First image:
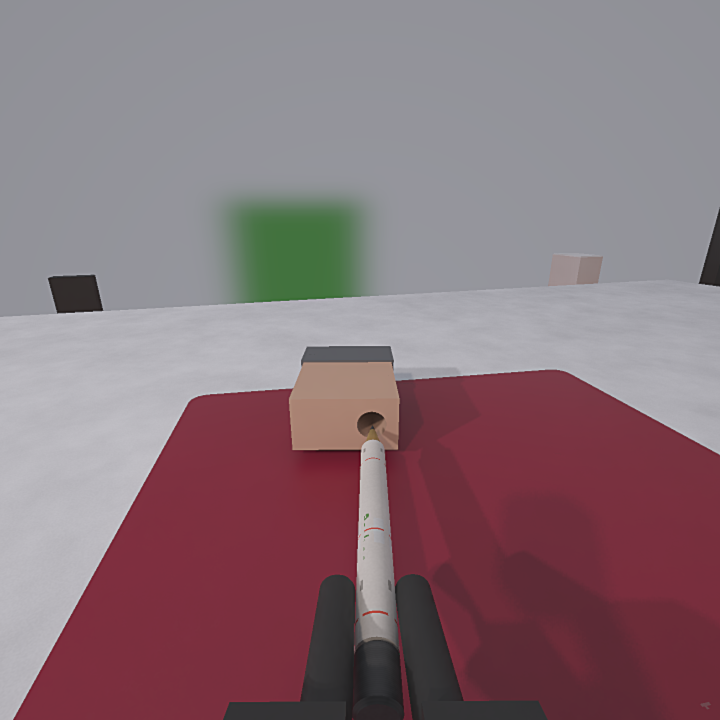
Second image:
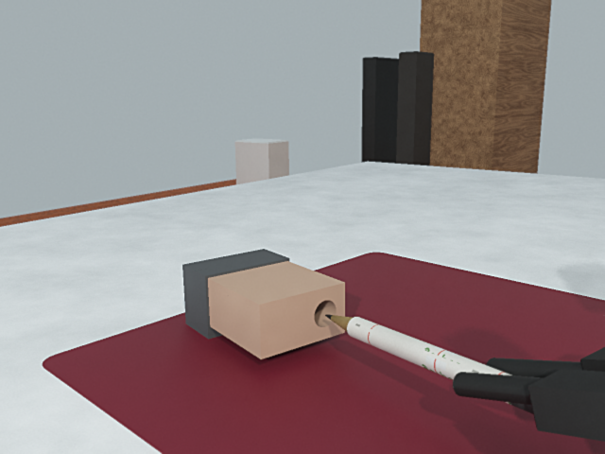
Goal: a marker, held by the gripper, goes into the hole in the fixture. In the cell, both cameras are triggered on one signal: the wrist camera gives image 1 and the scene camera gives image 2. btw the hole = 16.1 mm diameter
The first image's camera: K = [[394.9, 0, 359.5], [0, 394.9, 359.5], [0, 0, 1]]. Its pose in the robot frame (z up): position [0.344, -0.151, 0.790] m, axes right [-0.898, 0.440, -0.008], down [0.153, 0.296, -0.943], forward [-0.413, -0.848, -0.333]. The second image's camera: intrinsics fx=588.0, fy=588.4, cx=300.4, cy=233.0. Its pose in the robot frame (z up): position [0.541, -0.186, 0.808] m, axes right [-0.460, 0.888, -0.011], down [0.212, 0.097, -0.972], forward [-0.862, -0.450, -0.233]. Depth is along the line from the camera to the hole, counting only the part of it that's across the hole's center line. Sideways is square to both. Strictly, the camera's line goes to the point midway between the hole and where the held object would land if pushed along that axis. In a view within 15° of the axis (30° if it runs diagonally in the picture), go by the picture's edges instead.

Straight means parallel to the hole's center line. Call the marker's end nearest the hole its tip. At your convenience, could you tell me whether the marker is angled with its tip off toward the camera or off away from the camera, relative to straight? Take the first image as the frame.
Away

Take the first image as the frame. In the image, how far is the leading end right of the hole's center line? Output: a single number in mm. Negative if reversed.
0.4

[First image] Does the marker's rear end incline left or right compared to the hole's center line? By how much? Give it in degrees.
1° left

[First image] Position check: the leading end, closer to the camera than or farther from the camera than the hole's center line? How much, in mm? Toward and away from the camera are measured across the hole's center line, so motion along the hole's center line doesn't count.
0.9 mm farther

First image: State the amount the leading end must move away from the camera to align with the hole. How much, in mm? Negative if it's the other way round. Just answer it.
-0.9
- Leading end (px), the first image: (372, 426)
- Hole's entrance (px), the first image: (371, 424)
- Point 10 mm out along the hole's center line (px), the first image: (372, 434)
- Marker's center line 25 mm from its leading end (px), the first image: (372, 449)
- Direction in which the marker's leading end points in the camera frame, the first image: [0.02, -0.28, 0.96]
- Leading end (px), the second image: (326, 315)
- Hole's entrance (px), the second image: (325, 313)
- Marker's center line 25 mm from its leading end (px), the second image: (354, 326)
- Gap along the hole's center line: 0.2 mm
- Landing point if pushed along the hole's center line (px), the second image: (325, 315)
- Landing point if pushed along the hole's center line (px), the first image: (372, 426)

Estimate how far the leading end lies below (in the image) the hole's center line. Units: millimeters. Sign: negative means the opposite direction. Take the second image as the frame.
0.5
